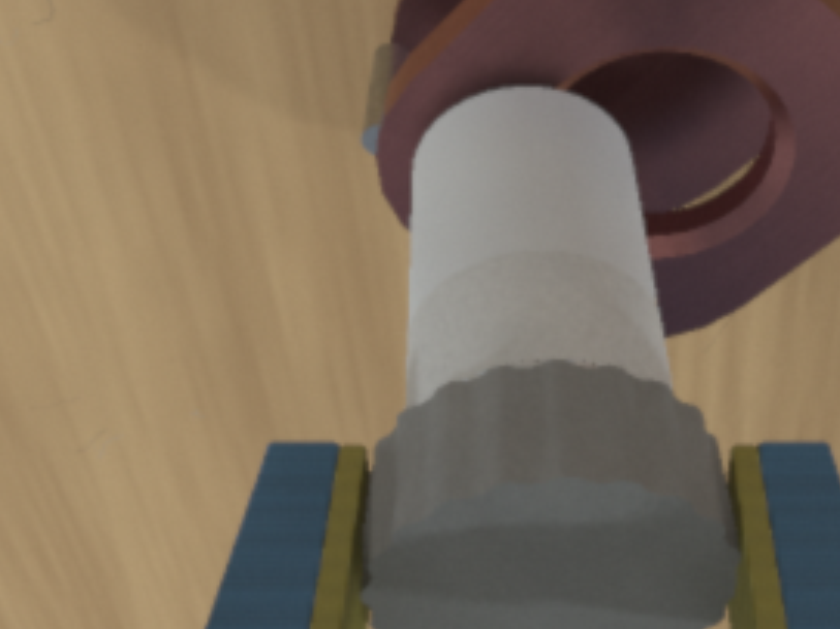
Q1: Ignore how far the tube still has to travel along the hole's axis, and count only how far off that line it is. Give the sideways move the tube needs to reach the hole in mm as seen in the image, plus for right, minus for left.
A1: +16.4 mm
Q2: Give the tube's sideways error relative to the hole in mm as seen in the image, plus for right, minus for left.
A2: -16.4 mm
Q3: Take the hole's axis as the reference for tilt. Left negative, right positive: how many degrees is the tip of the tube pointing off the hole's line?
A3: -2°
